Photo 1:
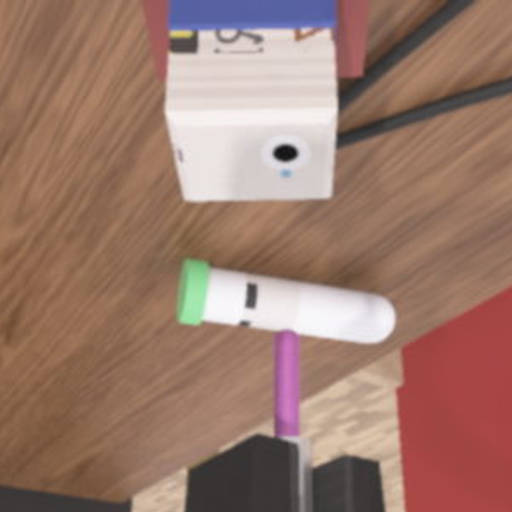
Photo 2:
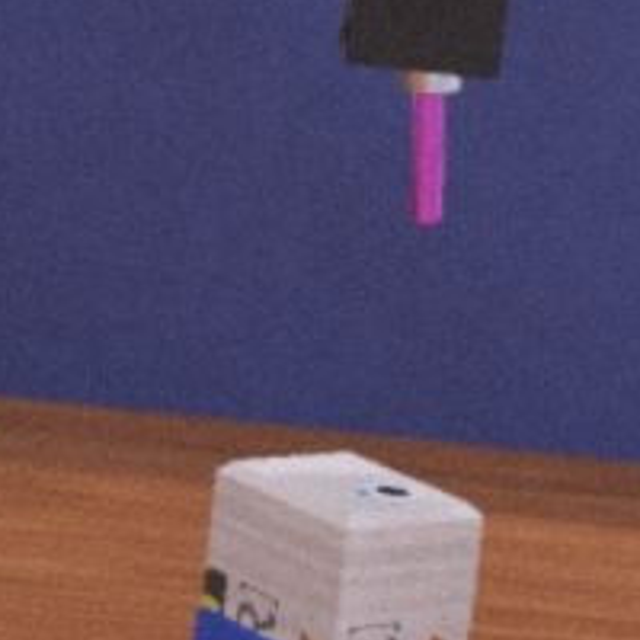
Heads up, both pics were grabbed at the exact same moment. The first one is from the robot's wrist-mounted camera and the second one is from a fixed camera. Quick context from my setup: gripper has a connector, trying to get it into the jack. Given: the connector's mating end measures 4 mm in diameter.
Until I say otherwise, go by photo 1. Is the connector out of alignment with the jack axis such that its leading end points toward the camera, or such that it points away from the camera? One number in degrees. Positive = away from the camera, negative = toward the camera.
-6.7
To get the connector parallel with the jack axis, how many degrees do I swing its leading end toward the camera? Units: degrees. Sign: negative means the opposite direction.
-6.7
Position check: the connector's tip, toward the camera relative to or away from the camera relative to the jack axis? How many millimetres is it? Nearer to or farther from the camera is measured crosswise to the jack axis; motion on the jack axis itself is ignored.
Toward, 0.6 mm
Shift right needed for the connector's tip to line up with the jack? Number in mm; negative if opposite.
0.2
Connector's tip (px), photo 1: [286, 332]
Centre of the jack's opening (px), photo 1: [285, 153]
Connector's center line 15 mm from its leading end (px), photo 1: [286, 423]
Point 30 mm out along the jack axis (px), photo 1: [287, 298]
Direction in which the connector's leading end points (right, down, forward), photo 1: [0.00, -0.96, 0.27]
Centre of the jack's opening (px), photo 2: [392, 491]
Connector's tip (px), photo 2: [426, 221]
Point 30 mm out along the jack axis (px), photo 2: [418, 271]
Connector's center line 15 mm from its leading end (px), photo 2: [428, 110]
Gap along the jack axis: 36.6 mm
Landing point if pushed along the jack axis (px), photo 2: [395, 491]
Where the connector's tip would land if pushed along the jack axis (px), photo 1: [284, 150]
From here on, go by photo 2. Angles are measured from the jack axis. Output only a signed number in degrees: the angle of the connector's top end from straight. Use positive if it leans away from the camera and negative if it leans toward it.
-3.8
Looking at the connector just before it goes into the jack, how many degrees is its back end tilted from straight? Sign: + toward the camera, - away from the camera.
+3.8°
